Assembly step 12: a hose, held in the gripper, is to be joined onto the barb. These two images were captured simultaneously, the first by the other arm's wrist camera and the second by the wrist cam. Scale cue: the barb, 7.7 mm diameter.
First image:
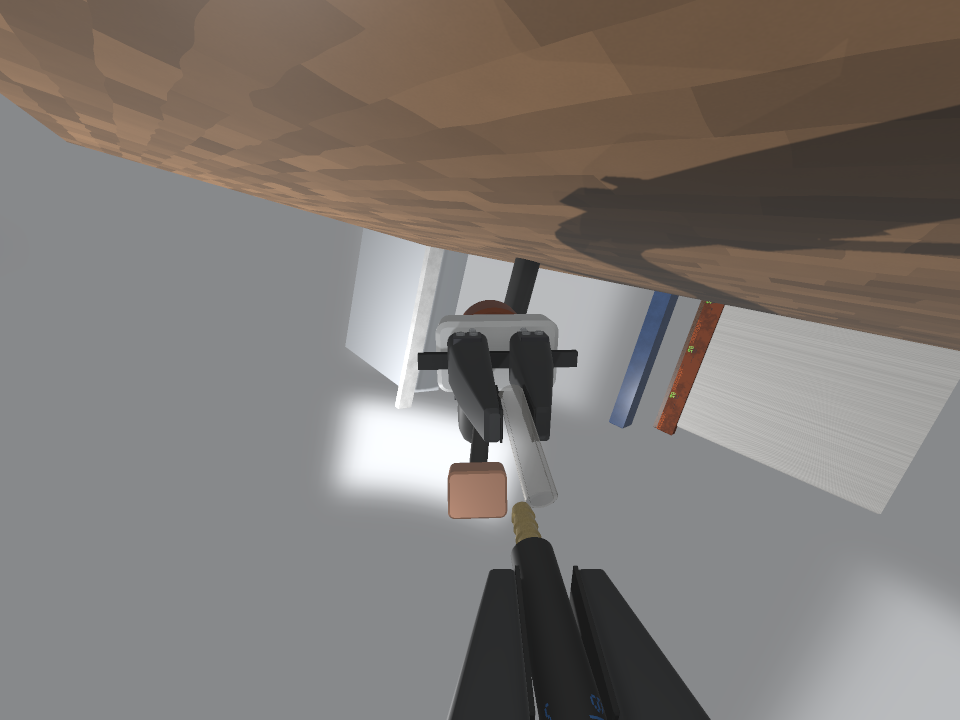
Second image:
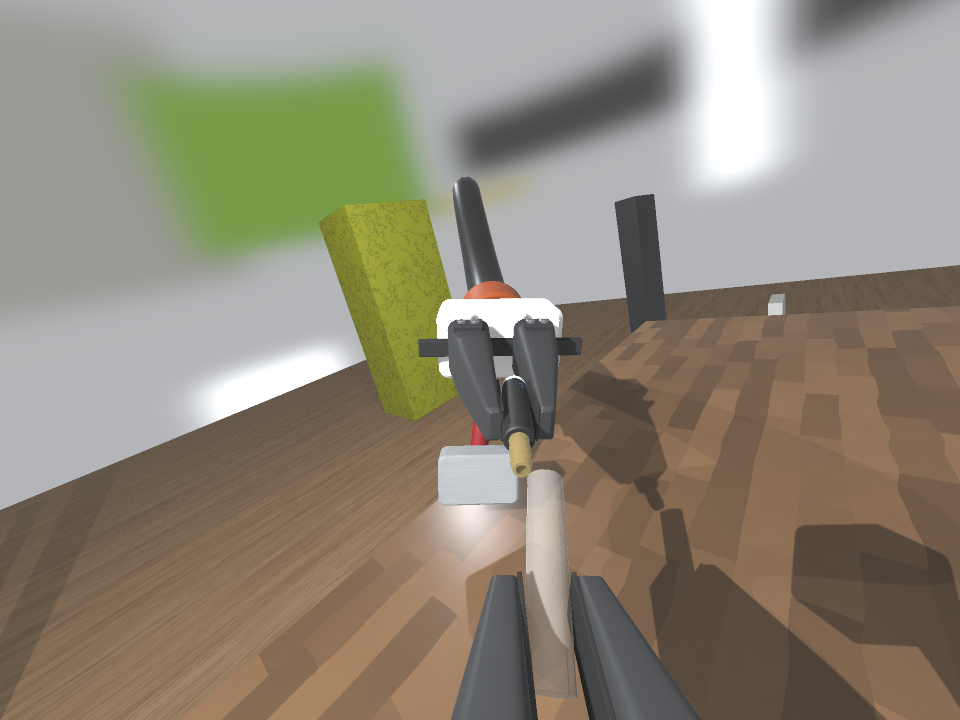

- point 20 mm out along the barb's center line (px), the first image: (511, 469)
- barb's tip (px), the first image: (521, 509)
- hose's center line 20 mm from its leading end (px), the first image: (527, 449)
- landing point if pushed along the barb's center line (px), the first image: (543, 504)
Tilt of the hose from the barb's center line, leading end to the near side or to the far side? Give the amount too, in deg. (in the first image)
20.7° to the far side
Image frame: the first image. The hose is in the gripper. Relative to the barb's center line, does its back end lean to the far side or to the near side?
near side
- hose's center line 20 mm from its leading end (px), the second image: (546, 545)
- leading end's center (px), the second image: (544, 478)
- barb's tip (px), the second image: (521, 470)
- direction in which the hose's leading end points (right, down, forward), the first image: [0.15, 0.62, -0.77]
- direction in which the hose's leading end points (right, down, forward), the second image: [0.11, -0.65, 0.75]
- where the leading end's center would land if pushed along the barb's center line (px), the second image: (544, 473)
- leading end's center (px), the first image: (542, 500)
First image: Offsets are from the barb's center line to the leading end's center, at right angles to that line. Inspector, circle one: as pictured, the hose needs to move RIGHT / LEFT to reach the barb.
Left
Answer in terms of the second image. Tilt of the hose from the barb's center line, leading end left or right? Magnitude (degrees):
7.4° right
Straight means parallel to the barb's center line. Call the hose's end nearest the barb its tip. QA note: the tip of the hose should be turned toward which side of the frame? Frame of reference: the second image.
Left
